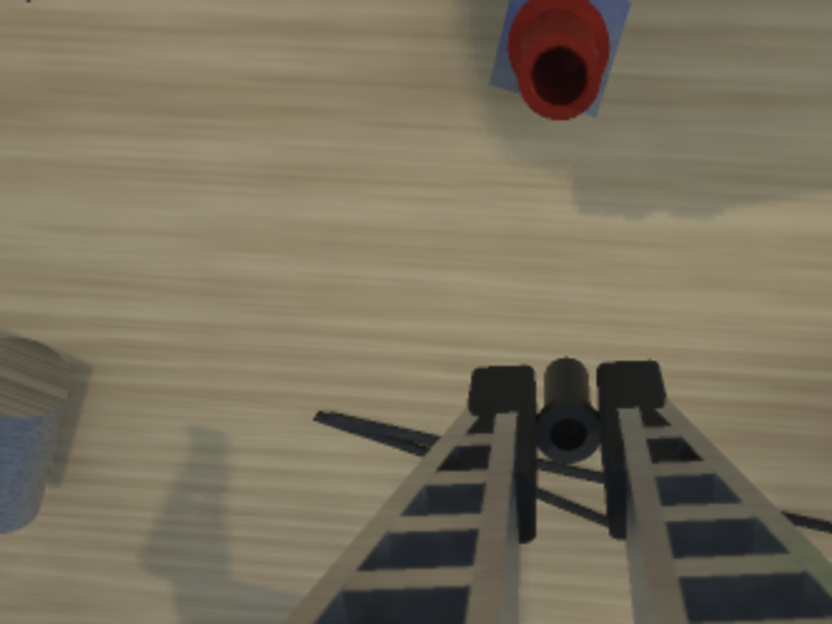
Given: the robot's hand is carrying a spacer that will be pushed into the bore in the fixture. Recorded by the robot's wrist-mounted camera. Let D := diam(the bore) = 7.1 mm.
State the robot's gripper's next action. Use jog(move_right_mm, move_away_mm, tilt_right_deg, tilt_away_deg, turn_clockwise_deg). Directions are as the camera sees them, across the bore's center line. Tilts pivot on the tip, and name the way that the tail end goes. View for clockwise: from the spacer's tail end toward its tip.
jog(-0.3, -39.6, -1, 3, 0)
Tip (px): [566, 377]
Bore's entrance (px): [559, 77]
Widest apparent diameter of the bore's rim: 58 px
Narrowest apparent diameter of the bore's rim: 55 px
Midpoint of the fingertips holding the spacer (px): [566, 395]
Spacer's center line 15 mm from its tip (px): [568, 429]
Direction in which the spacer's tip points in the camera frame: [-0.02, -0.49, 0.87]
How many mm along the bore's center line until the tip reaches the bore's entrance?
Hard to tell from nearly end-on: about 0 to 9 mm. A look from the side would help.
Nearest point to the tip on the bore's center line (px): [559, 91]
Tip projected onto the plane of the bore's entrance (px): [565, 353]
